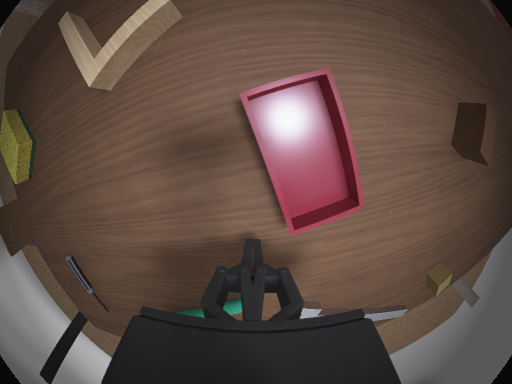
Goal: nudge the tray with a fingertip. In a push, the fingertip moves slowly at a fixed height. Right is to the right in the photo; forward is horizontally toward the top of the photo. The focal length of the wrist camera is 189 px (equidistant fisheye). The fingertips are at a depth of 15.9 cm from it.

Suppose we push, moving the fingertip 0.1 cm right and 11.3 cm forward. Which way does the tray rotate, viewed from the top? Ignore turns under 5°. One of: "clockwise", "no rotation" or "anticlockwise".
clockwise

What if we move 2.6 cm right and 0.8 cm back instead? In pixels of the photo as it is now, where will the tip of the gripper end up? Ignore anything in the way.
(282, 254)

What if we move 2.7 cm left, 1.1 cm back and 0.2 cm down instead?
(222, 255)

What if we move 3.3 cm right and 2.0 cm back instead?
(288, 263)

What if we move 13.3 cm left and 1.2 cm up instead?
(118, 244)
